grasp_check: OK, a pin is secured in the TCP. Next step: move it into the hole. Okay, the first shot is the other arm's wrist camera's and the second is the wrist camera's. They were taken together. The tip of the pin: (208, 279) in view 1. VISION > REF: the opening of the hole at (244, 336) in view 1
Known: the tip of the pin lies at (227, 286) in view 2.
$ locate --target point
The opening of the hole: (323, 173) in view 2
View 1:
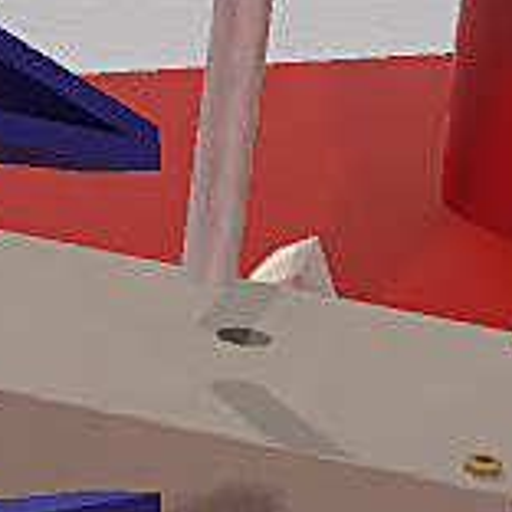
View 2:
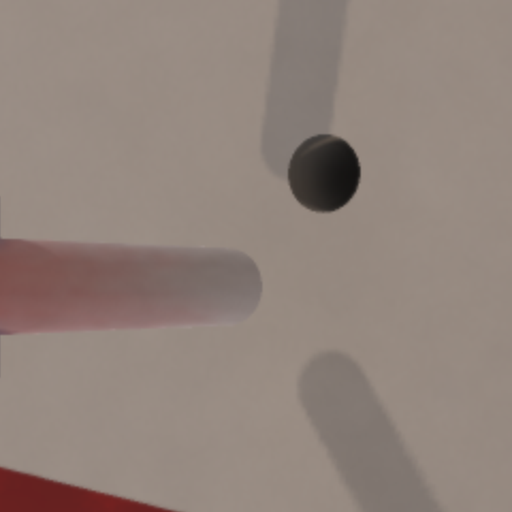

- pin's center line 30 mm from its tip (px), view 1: (238, 40)
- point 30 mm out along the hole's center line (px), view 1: (274, 113)
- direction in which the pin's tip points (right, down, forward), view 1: [-0.15, 0.94, 0.31]
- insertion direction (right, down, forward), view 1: [-0.15, 0.94, 0.31]
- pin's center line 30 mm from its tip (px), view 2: (51, 286)
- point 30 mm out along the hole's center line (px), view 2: (174, 152)
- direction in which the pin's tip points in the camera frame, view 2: [0.43, 0.00, 0.90]
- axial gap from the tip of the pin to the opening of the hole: 10.4 mm
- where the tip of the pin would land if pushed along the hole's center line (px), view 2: (275, 286)
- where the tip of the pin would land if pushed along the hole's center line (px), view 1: (198, 357)

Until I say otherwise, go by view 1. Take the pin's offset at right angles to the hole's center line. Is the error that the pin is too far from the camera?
No

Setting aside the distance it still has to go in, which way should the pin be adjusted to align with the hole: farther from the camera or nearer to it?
Farther

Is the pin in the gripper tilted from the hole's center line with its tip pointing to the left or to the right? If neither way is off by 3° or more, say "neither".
neither
